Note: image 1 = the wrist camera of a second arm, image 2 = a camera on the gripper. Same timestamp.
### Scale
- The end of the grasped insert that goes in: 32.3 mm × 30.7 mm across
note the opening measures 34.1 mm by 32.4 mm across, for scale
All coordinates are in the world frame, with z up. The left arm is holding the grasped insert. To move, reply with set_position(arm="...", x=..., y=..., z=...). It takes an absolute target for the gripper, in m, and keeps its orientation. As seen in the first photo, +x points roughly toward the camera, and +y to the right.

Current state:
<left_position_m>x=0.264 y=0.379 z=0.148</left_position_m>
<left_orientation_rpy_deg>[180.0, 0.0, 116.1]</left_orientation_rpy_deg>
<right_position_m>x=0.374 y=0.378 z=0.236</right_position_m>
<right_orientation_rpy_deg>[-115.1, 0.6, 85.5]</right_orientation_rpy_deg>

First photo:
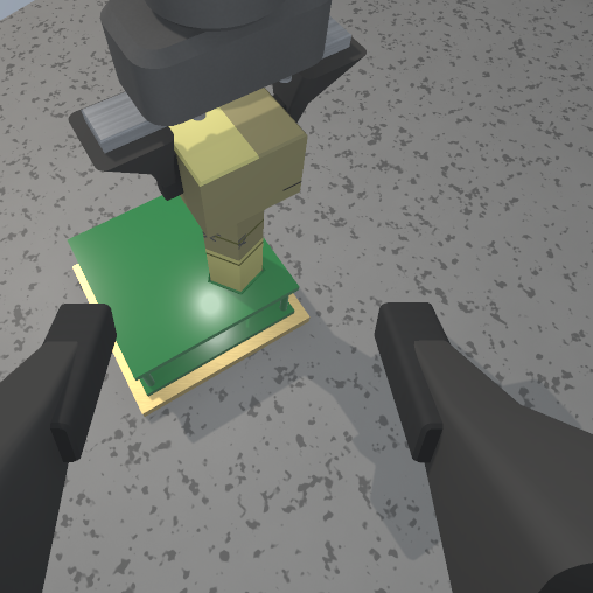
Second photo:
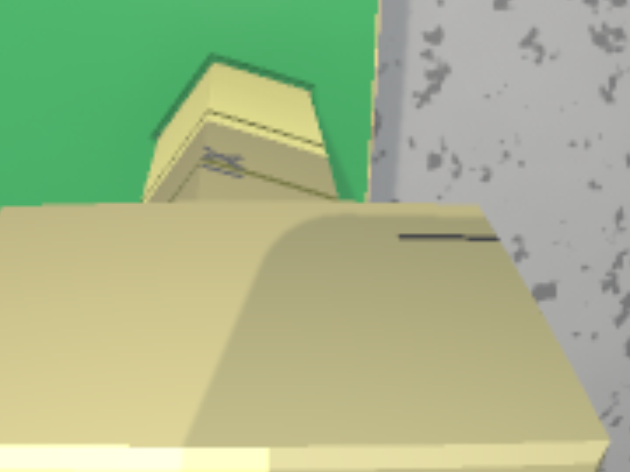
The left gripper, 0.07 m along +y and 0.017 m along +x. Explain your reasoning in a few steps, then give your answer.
Now at x=0.264 y=0.379 z=0.148
Move by x=0.017 y=0.070 z=0.000
x: 0.264 + 0.017 = 0.281
y: 0.379 + 0.070 = 0.449
z: 0.148 + 0.000 = 0.148
=> set_position(arm="left", x=0.281, y=0.449, z=0.148)
